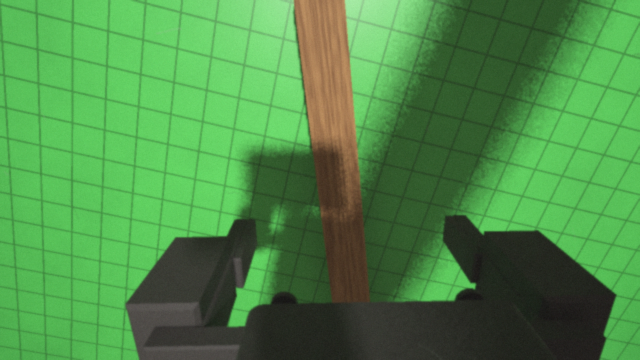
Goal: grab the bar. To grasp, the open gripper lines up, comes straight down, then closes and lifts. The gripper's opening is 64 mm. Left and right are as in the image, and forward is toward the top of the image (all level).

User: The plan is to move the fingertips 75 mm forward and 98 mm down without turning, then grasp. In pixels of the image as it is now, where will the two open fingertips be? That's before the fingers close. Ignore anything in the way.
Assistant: (277, 16) and (398, 14)

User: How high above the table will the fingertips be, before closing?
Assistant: 16 mm

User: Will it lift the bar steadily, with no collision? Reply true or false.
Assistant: true

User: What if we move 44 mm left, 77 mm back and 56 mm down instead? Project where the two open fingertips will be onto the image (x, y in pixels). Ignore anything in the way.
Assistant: (202, 304) and (316, 302)

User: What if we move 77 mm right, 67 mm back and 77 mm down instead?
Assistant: (410, 267) and (515, 265)

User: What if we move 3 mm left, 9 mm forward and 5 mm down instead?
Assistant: (249, 200) and (433, 197)

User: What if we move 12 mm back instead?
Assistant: (258, 262) and (439, 258)
